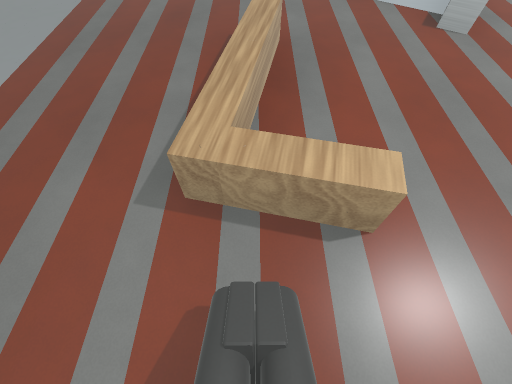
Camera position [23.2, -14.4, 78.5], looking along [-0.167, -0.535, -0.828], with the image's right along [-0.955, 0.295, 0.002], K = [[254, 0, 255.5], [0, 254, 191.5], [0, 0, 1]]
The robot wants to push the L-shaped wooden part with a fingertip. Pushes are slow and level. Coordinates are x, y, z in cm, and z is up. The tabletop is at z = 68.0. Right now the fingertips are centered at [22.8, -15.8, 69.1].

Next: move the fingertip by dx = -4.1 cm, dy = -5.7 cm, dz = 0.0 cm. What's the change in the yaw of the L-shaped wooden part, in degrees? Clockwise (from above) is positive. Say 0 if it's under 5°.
-11

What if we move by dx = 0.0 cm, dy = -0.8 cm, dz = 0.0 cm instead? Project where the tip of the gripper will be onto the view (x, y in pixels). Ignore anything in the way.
[248, 287]

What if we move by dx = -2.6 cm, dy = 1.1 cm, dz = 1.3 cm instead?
[353, 313]

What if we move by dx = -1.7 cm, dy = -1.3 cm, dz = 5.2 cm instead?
[314, 171]
